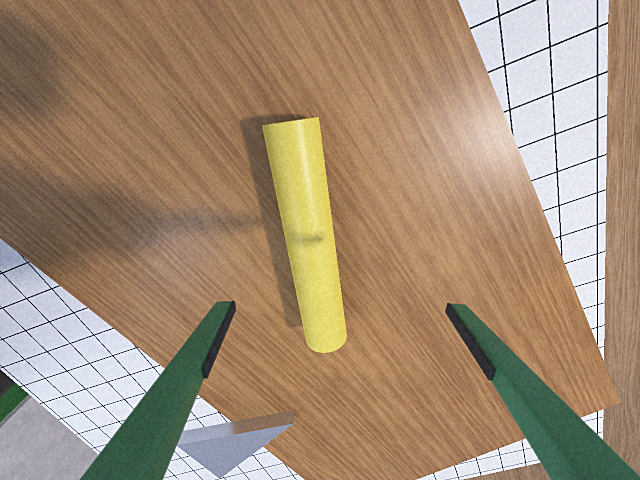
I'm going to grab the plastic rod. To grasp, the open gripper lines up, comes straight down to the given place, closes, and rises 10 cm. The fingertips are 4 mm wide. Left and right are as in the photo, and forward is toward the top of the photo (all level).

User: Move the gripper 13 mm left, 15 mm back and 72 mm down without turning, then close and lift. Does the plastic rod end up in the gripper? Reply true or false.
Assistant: false
